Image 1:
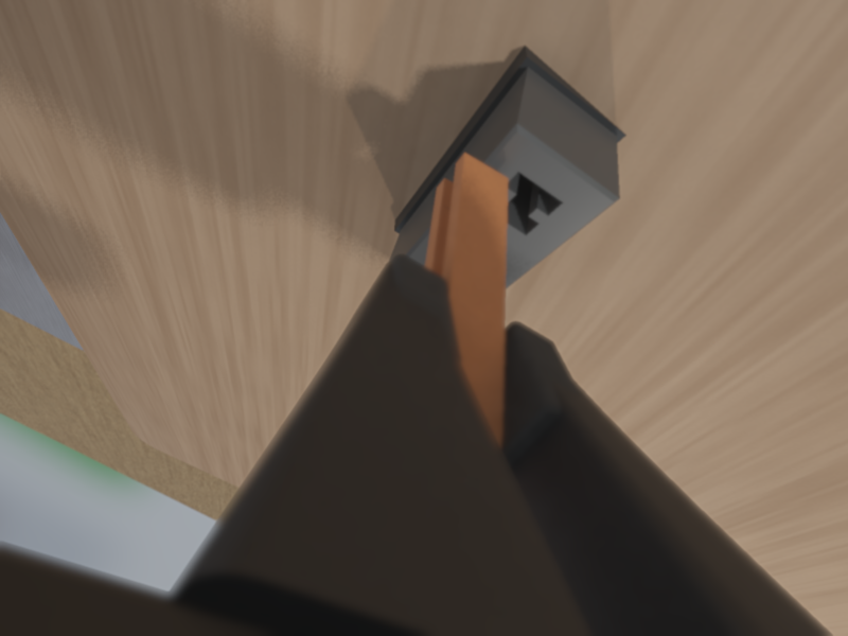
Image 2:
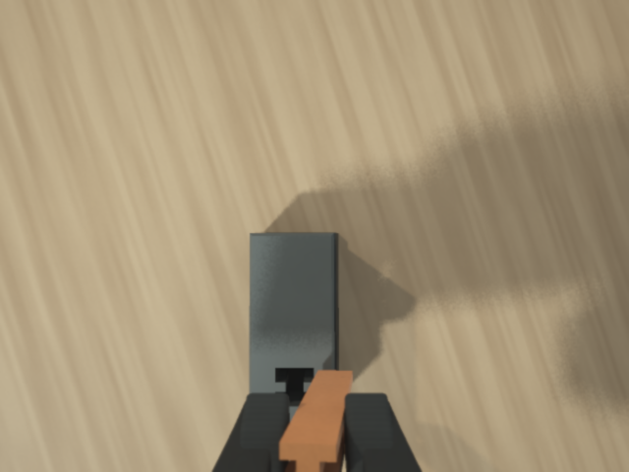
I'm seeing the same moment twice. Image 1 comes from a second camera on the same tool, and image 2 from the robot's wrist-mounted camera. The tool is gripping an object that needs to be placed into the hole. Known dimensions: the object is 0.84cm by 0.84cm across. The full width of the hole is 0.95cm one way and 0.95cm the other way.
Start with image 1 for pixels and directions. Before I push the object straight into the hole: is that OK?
Not yet. Tilt the object's tail end 6.2° left and 3.2° toward the camera, pivoting on its leading end. Move the object 9 mm right and 4 mm away from the camera. Then guide it straight in.
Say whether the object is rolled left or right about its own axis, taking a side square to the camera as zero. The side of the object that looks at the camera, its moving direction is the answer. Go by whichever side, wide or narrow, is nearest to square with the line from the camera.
Right
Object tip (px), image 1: x=471, y=183
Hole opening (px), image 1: x=522, y=205
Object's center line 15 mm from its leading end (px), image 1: x=465, y=250
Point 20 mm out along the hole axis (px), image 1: x=509, y=290
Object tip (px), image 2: x=335, y=387
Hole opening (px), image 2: x=294, y=387
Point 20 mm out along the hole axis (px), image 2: x=289, y=413
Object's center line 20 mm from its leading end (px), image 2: x=326, y=414
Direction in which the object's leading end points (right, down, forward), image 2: [0.13, 0.05, 0.99]
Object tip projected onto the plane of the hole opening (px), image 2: x=335, y=385
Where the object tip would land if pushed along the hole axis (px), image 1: x=473, y=175
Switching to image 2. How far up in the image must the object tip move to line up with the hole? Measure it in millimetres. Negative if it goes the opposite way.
0
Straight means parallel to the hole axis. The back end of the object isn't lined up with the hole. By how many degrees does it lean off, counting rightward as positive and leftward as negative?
-7.0°
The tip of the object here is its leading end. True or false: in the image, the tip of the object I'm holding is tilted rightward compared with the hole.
True
